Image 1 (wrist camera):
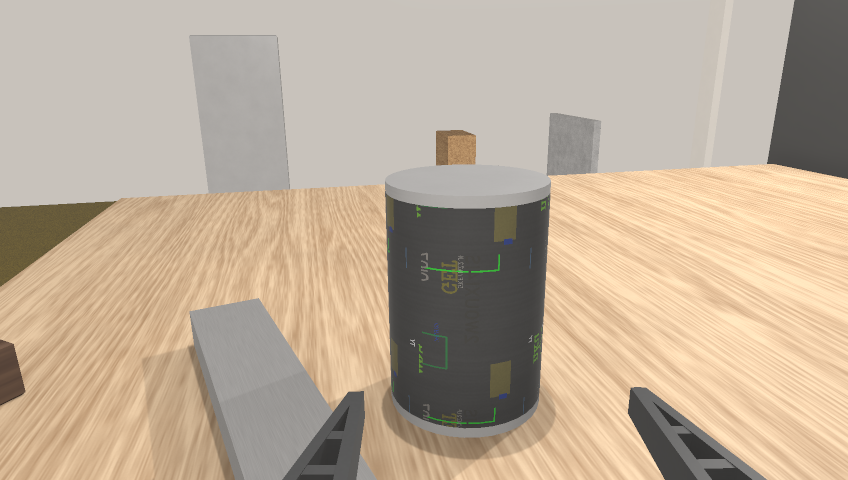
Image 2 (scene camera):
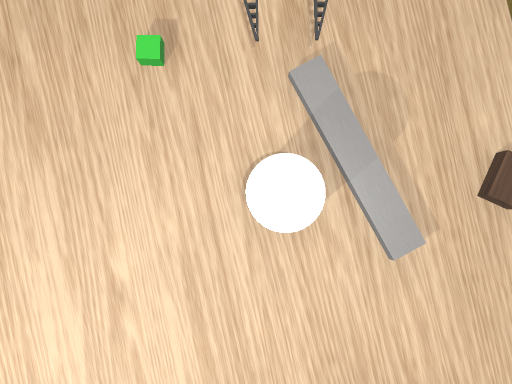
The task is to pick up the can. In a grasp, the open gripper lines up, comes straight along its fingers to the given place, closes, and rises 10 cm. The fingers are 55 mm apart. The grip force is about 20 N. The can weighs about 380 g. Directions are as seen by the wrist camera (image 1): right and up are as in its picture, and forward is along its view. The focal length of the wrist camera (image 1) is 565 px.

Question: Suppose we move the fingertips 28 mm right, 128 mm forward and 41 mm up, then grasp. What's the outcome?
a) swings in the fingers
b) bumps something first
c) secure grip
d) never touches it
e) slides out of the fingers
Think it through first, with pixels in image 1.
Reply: Open fingertips: (459, 225) and (586, 223)
Their height above the table: 92 mm
Way in: a finger hits the can at (463, 246).
Answer: b
